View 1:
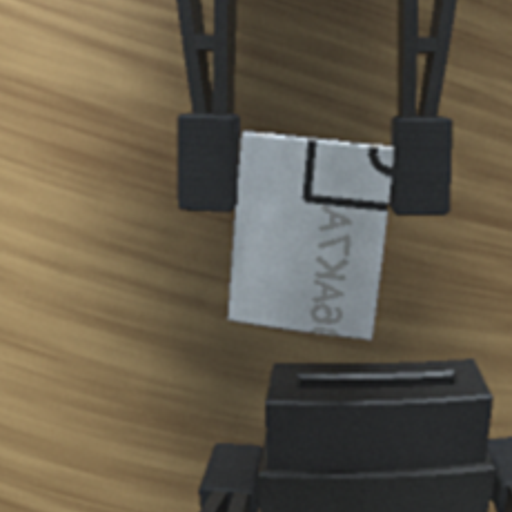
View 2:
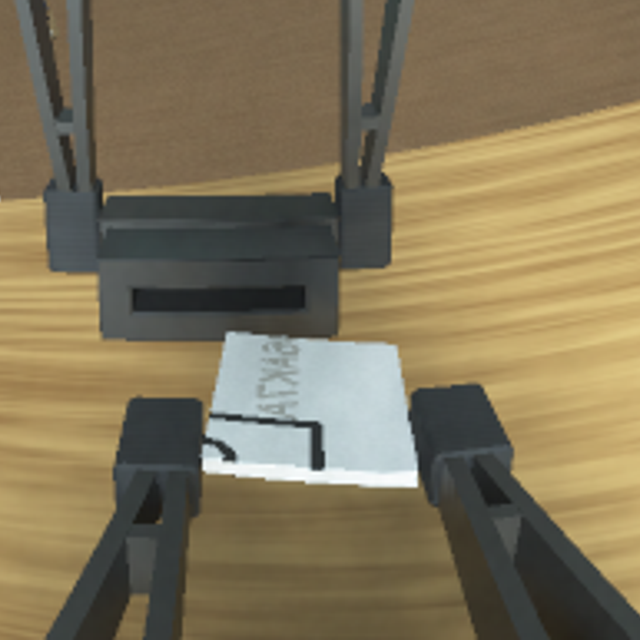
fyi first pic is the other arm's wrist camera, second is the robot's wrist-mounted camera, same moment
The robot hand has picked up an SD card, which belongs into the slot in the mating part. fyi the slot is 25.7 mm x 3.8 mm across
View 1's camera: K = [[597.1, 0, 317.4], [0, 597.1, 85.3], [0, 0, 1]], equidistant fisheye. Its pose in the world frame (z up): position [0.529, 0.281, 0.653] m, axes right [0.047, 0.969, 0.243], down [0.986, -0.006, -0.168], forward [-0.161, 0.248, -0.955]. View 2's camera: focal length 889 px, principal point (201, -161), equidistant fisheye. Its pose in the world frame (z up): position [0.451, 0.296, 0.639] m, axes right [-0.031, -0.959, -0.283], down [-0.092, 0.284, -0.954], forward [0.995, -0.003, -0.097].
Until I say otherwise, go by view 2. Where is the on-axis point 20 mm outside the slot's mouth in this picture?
(218, 364)
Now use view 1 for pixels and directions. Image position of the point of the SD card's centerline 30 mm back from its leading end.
(316, 152)
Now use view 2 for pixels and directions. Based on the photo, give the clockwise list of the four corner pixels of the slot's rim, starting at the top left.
(132, 290), (305, 288), (305, 310), (133, 312)
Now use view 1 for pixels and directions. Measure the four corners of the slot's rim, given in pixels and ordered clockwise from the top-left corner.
(300, 375), (452, 372), (456, 382), (299, 386)
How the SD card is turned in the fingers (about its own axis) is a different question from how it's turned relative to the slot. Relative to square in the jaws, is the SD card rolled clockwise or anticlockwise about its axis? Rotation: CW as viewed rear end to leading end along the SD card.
Clockwise
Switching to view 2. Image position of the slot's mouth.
(219, 301)
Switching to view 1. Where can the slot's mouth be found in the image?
(377, 380)
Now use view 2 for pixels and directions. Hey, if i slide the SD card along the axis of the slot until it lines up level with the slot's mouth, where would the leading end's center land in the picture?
(306, 320)
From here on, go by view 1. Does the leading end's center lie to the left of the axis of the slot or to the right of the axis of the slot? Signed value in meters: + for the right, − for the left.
-0.0130
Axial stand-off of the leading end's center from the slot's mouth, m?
0.0082 m
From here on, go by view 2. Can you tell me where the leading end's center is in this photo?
(311, 345)
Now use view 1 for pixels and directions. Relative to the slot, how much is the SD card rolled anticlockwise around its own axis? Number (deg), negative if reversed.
-5.7
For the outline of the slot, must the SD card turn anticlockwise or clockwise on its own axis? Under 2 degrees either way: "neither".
Anticlockwise
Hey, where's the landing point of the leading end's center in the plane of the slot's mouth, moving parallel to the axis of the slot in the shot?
(300, 370)
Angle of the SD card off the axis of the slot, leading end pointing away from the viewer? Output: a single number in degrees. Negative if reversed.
-1.2
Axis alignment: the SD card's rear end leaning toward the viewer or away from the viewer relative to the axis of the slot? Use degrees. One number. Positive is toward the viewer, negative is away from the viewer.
-1.2
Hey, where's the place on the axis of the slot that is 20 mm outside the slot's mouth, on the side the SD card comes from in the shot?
(381, 269)
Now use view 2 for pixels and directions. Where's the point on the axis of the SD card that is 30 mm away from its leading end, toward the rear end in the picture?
(309, 465)
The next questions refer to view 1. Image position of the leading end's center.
(299, 328)
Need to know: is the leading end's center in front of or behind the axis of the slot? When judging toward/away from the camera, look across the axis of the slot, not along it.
Behind
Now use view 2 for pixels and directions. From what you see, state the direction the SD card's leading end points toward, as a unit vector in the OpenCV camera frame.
[0.12, 0.06, 0.99]
